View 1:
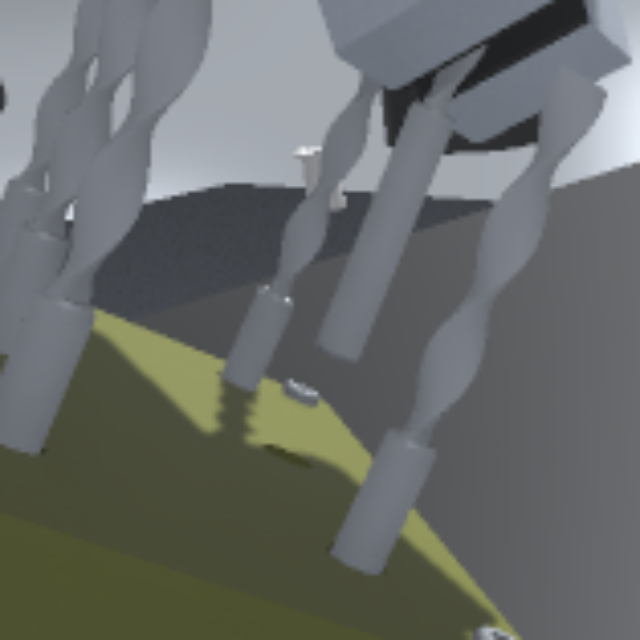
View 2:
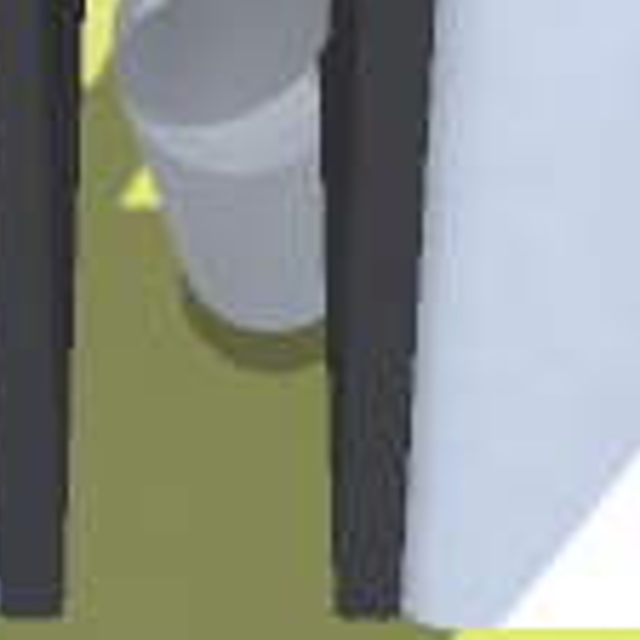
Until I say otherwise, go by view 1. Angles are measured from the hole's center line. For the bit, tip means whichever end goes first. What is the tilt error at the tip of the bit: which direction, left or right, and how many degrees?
Right, 2°
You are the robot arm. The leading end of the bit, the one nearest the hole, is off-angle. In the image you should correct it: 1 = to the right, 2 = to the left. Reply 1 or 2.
2
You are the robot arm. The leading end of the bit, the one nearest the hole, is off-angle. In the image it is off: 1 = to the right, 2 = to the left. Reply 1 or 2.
1
